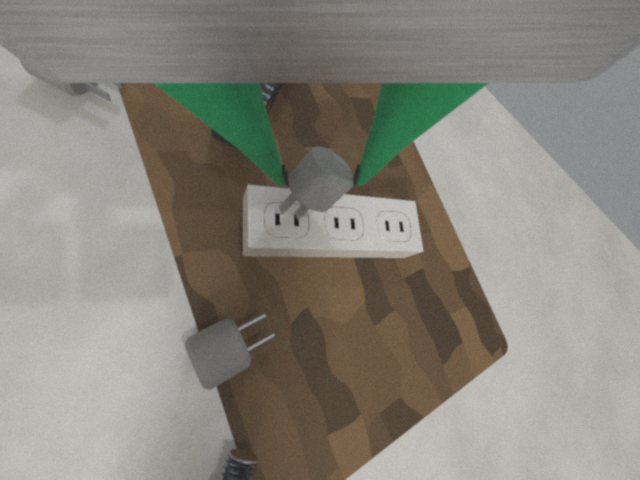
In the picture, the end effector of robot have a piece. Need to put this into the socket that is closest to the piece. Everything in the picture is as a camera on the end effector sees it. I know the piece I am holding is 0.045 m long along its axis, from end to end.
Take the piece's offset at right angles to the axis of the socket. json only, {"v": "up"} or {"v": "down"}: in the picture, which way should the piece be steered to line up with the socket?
{"v": "down"}
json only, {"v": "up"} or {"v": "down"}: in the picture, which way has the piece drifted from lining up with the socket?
{"v": "up"}
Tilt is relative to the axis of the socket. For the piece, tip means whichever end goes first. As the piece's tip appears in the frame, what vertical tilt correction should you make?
Tip tilted up
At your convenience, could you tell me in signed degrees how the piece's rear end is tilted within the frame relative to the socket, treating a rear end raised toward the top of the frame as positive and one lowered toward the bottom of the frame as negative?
+22.8°
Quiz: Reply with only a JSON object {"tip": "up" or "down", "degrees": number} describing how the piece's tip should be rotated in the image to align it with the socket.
{"tip": "up", "degrees": 22.8}
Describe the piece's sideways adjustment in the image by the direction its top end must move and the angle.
Left, 20.7°
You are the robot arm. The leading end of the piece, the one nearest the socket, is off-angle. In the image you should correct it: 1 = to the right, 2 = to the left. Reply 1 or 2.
1
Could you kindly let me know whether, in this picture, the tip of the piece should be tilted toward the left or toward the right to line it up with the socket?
The tip should be tilted toward the right.
